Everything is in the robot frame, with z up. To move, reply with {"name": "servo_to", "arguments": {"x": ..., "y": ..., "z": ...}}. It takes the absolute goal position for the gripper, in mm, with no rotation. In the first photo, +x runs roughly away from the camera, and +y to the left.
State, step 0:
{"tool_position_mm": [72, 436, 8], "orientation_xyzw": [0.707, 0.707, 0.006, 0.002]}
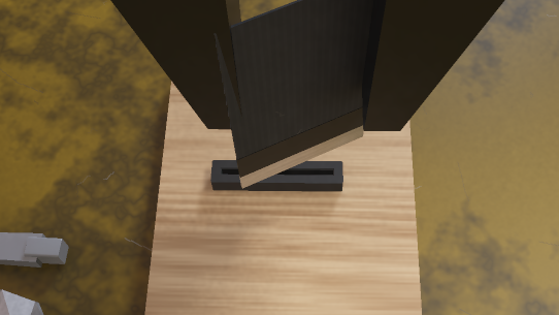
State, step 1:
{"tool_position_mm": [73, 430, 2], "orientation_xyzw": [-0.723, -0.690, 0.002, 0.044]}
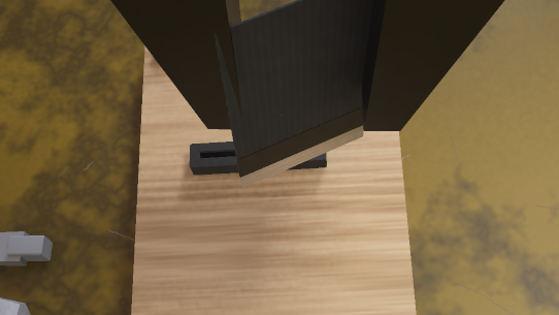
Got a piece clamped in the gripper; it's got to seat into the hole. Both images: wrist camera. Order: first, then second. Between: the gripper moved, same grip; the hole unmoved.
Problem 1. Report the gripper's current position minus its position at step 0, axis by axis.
[1, -6, -6]
